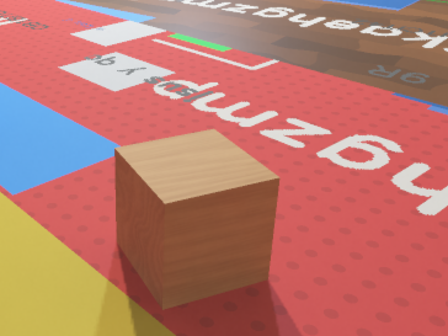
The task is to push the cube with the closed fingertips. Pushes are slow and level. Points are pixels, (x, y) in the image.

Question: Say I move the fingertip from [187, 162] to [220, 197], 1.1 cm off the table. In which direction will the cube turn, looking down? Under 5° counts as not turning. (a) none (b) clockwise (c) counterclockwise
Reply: b
